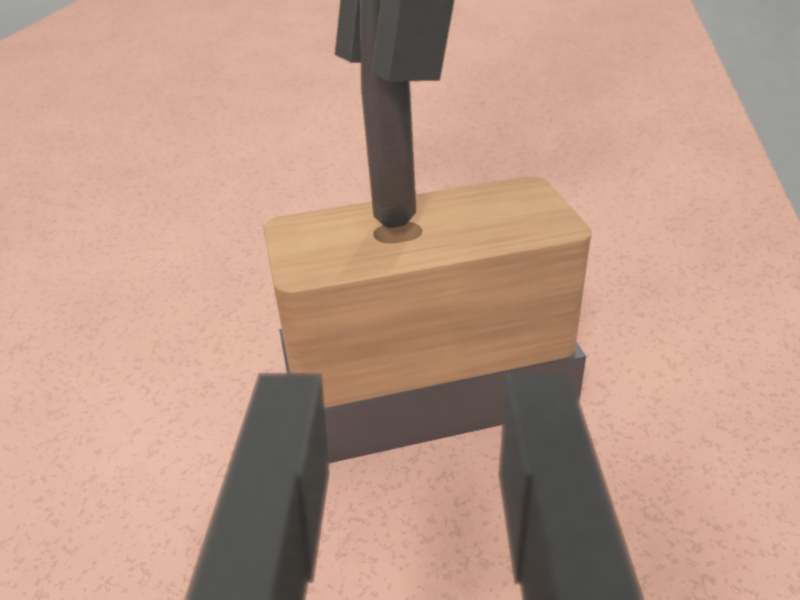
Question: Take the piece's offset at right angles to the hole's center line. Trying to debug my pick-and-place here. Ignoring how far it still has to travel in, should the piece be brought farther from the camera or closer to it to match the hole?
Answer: Closer
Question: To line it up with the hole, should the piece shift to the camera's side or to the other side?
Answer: the camera's side
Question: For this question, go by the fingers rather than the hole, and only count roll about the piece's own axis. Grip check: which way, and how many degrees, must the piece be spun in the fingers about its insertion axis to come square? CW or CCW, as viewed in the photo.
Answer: CCW 22°
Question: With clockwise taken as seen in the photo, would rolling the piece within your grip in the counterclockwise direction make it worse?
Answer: No
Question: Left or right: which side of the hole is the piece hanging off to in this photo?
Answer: left
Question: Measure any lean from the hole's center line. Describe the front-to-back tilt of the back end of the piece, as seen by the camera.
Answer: Leaning toward the camera
